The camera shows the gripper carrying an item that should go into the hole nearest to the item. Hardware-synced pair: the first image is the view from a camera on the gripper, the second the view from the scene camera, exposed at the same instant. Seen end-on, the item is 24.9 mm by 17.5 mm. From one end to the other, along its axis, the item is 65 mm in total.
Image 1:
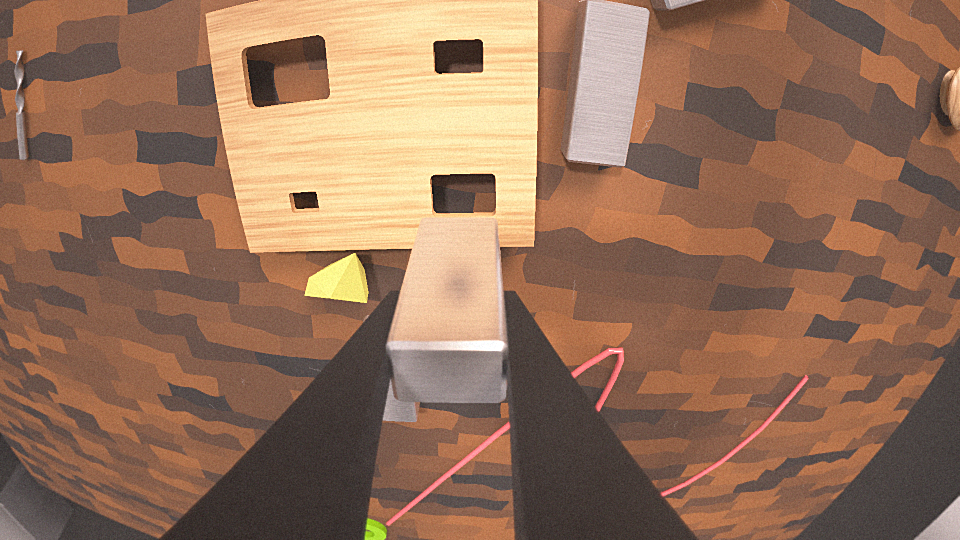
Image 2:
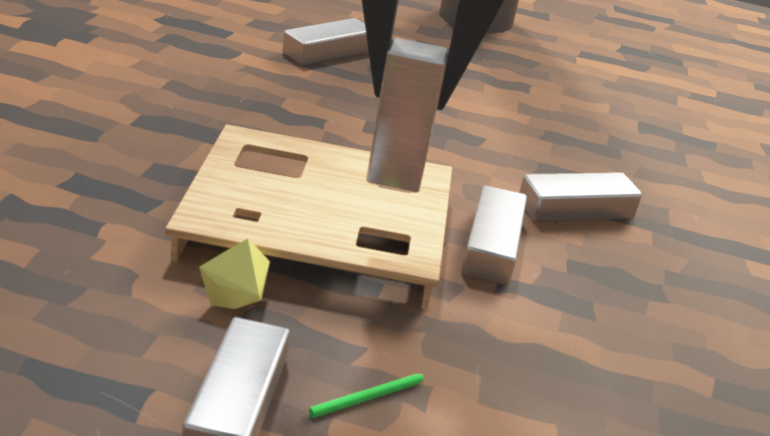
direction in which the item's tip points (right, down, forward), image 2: [-0.16, 0.84, 0.52]
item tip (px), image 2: (394, 180)
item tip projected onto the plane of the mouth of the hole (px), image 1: (463, 200)
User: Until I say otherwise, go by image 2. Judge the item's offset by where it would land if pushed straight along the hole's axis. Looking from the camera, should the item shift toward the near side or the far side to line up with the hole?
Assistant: Far side
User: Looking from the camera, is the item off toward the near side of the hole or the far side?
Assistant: Near side
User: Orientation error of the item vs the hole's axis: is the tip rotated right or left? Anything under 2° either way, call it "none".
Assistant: none
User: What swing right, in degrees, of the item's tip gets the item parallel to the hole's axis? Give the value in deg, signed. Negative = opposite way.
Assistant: 0.5
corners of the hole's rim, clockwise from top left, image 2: (359, 225), (411, 235), (408, 256), (354, 246)
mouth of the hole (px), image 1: (463, 195)
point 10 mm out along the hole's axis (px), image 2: (386, 223)
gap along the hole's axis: 35.2 mm
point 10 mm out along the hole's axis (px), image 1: (462, 205)
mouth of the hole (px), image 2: (383, 240)
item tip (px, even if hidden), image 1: (459, 240)
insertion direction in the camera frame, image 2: [-0.15, 0.83, 0.53]
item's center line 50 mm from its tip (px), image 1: (451, 335)
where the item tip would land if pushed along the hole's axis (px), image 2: (383, 243)
